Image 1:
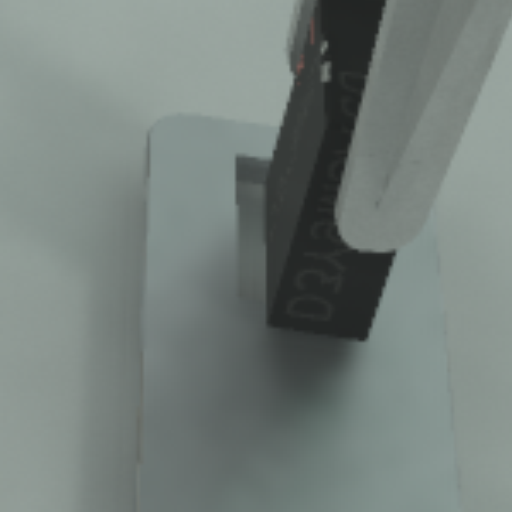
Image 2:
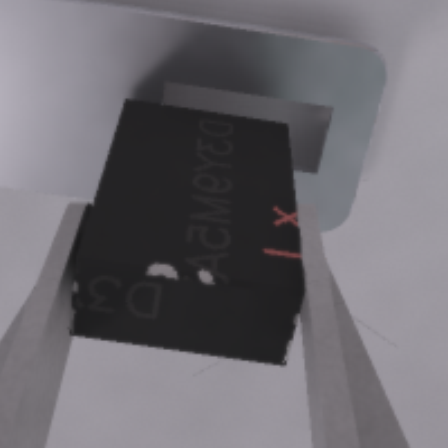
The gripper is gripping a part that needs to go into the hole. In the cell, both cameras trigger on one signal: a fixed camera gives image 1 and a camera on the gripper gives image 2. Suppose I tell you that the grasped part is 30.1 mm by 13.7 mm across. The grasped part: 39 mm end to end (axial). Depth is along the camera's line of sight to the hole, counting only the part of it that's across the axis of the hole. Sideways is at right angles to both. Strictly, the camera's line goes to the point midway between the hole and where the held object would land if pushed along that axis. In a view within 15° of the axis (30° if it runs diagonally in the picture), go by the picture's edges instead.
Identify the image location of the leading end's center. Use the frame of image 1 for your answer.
(312, 264)
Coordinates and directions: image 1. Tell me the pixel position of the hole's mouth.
(288, 231)
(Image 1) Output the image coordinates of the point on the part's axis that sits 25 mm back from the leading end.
(351, 137)
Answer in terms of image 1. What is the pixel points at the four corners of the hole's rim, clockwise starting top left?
(236, 154), (337, 169), (344, 314), (236, 297)
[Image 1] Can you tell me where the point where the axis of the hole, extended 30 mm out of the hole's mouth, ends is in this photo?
(334, 78)
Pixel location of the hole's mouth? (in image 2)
(243, 128)
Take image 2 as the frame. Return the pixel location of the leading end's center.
(201, 140)
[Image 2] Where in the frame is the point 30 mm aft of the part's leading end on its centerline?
(189, 263)
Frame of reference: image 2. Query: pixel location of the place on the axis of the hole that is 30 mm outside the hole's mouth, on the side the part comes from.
(243, 249)
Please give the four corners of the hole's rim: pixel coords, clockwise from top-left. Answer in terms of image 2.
(165, 81), (334, 107), (317, 174), (154, 149)
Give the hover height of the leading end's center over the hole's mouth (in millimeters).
1.0 mm
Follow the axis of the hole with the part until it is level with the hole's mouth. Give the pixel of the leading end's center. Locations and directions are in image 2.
(201, 137)
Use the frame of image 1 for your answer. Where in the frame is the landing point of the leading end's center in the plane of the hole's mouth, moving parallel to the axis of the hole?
(311, 269)
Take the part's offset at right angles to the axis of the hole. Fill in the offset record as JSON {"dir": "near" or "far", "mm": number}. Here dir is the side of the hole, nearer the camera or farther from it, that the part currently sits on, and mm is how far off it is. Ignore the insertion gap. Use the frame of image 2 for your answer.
{"dir": "far", "mm": 2.2}
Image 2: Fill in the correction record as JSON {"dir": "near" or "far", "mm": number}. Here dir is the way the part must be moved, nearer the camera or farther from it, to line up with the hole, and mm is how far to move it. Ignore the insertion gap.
{"dir": "near", "mm": 2.2}
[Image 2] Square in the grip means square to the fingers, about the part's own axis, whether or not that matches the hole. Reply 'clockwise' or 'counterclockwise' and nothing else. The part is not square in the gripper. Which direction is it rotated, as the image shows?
clockwise
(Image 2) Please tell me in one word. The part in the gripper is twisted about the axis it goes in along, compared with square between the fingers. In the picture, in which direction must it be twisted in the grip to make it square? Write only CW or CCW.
CCW
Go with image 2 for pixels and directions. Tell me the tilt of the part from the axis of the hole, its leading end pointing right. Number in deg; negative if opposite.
0
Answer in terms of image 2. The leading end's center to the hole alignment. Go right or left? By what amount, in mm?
Right, 7.6 mm
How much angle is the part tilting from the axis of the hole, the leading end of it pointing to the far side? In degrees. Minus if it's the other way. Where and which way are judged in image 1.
0
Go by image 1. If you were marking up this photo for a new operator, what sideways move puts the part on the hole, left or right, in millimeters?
Left, 4.6 mm
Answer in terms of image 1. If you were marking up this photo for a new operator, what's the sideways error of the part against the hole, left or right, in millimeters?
Right, 4.6 mm
